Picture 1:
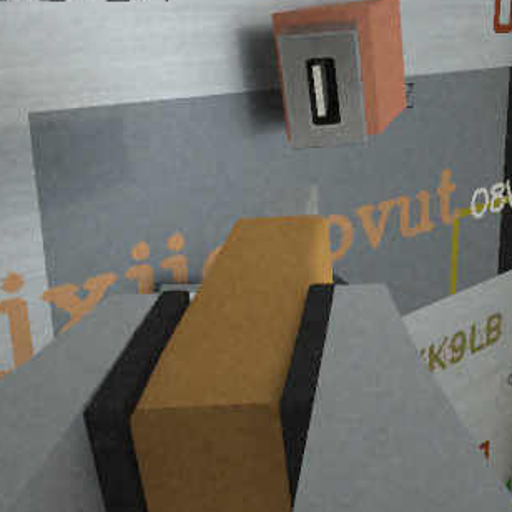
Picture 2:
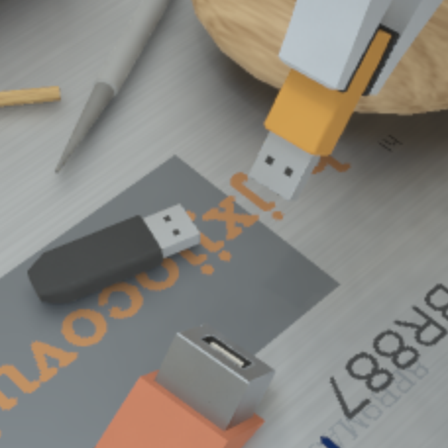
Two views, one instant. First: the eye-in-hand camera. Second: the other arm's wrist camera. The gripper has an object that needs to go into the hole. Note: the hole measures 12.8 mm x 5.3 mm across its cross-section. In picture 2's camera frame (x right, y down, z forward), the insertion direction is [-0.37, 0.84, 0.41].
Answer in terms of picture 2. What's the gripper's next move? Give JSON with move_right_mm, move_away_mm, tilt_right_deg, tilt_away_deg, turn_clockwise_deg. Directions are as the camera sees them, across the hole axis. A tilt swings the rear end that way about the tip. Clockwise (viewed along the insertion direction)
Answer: {"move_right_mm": 7.2, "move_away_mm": -4.0, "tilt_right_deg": -1, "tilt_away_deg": -3, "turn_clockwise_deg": -2}
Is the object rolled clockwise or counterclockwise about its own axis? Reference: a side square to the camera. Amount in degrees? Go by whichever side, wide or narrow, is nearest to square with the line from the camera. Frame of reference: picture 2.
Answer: 23 degrees clockwise
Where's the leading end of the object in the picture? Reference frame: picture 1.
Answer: [302, 225]
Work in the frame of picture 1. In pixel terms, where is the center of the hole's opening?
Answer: [323, 91]
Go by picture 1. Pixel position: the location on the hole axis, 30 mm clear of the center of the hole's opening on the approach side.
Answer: [310, 142]
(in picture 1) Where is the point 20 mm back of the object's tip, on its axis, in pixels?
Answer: [273, 313]
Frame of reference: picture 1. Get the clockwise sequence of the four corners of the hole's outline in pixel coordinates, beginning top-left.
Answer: [305, 59], [334, 56], [341, 123], [313, 125]
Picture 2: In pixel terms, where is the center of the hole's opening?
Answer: [227, 351]
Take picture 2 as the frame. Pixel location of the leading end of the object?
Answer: [272, 188]
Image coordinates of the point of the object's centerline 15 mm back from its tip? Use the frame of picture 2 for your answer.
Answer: [302, 129]
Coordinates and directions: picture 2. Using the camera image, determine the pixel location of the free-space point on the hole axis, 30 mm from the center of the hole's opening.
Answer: [280, 243]
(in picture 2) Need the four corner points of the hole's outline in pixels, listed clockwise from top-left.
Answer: [200, 339], [211, 335], [253, 363], [243, 368]
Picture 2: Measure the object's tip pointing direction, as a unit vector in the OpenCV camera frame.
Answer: [-0.40, 0.84, 0.37]
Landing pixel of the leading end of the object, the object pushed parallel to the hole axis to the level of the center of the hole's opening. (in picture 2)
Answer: [202, 332]
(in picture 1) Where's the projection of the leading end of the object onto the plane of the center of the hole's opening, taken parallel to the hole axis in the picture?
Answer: [321, 134]
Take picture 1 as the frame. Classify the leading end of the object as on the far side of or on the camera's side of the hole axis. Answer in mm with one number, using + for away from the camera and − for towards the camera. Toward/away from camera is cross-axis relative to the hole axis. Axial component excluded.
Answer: 8.1
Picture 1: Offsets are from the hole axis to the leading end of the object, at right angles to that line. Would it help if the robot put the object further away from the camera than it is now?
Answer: No
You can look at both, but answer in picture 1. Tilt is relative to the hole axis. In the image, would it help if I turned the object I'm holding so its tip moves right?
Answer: No
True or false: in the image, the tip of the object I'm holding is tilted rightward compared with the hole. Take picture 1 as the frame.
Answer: True
